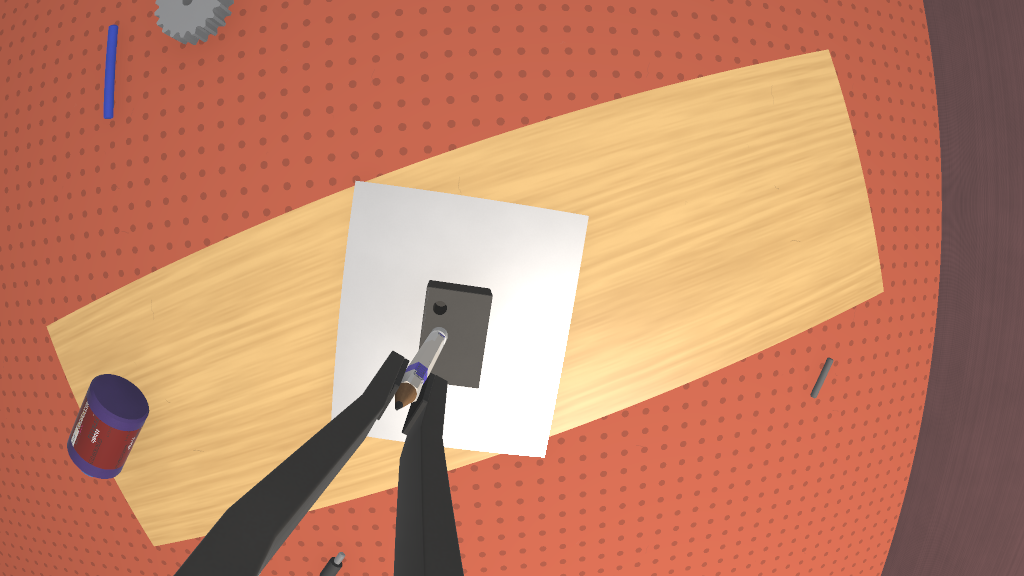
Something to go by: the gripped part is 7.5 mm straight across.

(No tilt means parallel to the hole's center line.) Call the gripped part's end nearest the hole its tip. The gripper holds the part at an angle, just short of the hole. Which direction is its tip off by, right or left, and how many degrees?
Right, 4.7 degrees
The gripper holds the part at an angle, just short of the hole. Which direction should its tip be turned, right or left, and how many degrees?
Left, 4.7 degrees
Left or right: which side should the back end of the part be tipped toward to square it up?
Right
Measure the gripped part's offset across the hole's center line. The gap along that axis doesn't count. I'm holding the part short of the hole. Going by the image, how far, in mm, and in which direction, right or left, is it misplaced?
2.7 mm, right
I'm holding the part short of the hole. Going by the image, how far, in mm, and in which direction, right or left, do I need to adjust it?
2.7 mm, left
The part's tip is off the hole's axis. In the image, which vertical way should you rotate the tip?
Up
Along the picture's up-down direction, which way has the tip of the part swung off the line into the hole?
Downward
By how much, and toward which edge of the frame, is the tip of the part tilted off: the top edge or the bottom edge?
2.2° toward the bottom edge
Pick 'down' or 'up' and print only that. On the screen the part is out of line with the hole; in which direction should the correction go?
down
